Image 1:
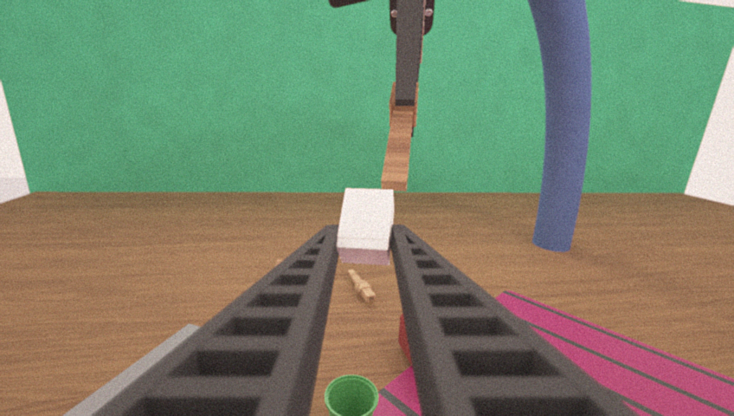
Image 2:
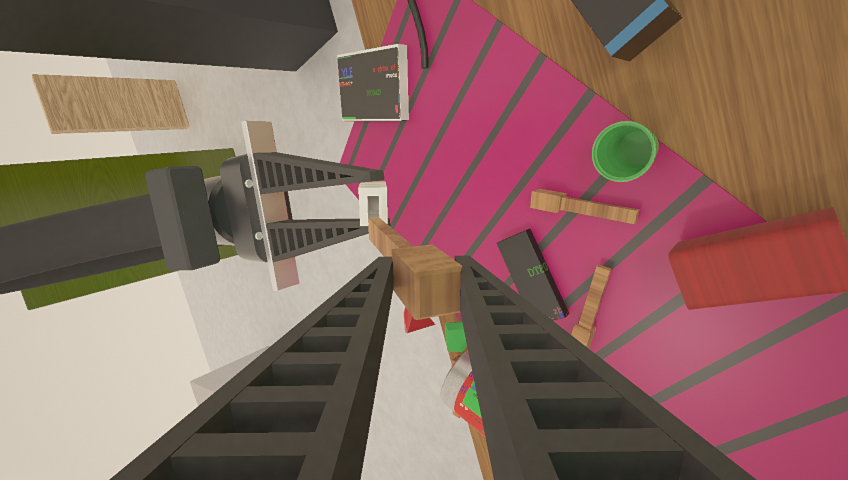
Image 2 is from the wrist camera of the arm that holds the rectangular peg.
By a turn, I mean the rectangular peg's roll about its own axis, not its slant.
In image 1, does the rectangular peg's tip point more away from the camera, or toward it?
toward
